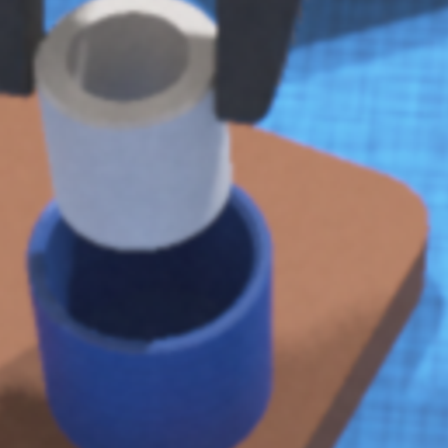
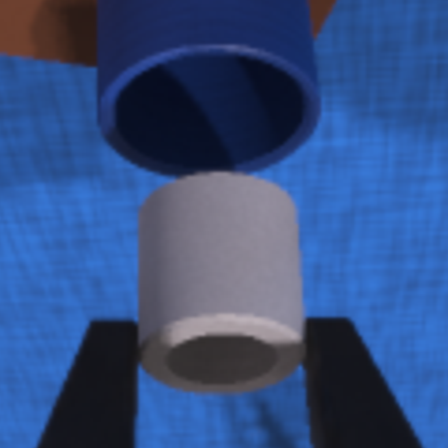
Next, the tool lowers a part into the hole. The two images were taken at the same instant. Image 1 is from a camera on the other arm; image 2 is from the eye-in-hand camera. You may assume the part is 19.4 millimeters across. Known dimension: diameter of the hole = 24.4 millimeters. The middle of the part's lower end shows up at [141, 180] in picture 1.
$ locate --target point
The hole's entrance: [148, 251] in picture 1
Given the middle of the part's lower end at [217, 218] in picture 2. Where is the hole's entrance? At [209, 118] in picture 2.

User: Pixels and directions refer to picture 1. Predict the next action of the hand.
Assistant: It's lined up and straight, so slide it straight in.

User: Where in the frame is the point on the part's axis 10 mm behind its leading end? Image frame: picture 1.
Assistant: [135, 118]

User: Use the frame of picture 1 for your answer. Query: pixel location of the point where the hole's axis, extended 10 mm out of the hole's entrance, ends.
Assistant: [143, 195]

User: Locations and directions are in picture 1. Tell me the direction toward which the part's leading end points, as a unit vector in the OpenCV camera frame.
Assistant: [0.11, 0.60, 0.80]

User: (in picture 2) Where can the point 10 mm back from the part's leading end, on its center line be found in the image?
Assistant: [219, 289]

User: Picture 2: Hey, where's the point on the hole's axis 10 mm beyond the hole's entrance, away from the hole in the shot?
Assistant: [213, 184]

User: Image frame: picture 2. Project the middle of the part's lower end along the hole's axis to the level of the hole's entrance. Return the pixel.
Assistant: [211, 124]

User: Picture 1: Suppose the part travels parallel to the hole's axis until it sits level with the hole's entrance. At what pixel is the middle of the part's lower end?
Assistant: [148, 260]
